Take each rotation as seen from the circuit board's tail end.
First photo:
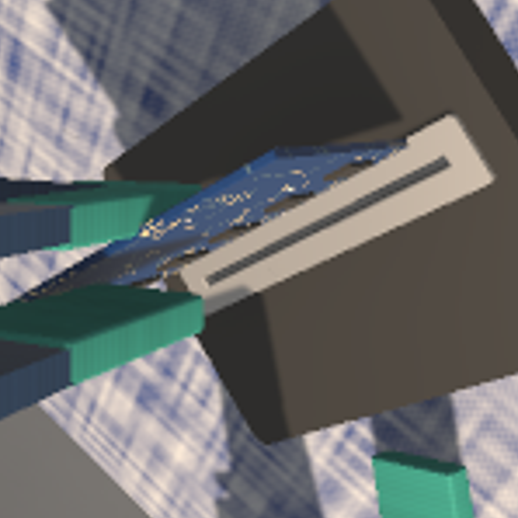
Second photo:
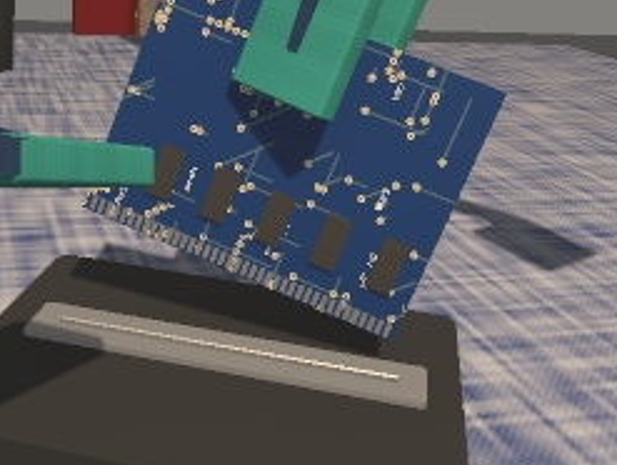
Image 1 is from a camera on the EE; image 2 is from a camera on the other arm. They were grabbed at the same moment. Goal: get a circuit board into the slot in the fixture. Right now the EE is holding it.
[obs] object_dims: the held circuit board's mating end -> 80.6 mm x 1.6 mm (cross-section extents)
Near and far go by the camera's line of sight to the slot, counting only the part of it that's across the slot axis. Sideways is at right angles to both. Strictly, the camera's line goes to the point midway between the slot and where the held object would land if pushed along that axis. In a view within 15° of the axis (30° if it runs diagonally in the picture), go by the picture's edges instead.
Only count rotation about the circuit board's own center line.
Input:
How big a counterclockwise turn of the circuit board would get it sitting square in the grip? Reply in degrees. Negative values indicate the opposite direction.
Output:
-28
